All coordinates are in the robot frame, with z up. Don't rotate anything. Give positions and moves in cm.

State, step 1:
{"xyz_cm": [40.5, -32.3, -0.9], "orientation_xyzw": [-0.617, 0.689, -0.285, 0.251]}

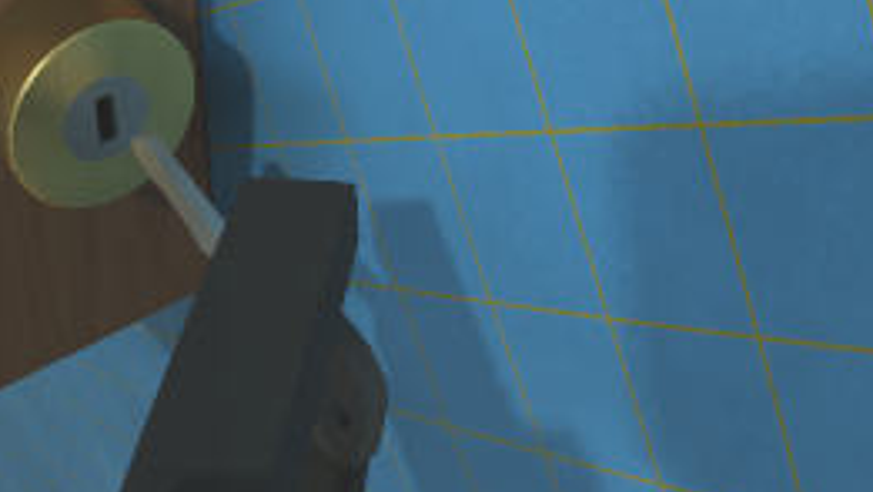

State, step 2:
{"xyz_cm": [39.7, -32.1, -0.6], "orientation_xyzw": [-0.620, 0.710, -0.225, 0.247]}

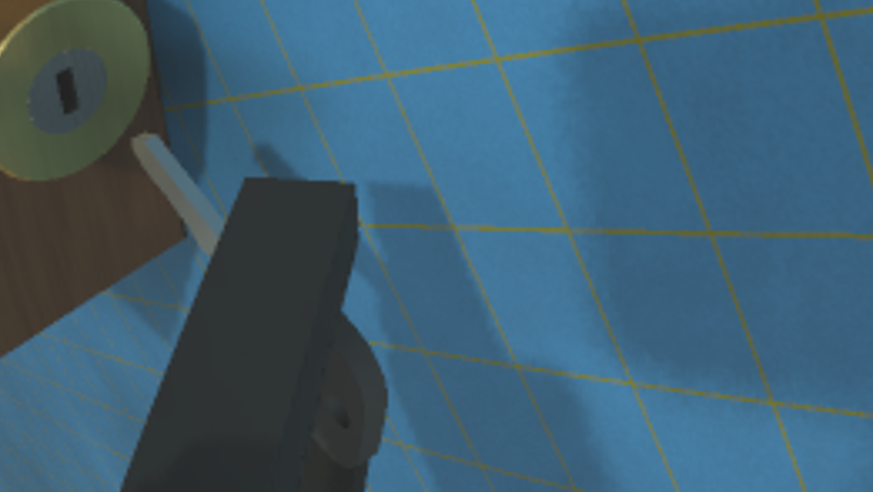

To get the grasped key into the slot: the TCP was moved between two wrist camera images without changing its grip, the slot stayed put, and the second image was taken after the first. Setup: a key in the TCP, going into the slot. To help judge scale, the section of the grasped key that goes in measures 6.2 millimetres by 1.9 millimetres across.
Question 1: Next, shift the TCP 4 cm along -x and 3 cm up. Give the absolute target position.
[35.7, -32.1, 2.4]
